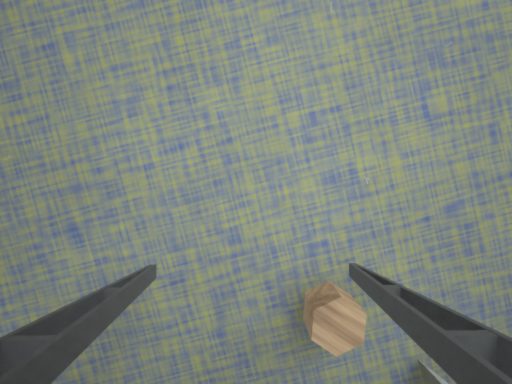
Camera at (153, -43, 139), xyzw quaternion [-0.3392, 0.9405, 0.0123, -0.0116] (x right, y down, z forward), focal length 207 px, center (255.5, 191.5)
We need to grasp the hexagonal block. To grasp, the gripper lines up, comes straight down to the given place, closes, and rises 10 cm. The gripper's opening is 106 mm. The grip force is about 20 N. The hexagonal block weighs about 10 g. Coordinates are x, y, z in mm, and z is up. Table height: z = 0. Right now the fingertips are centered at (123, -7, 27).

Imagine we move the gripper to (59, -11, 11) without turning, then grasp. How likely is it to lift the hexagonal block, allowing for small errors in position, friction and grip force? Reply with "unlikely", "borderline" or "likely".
likely

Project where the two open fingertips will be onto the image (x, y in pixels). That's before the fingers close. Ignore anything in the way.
(250, 319) and (417, 317)

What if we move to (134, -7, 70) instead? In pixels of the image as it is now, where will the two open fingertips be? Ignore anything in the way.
(71, 303) and (382, 300)
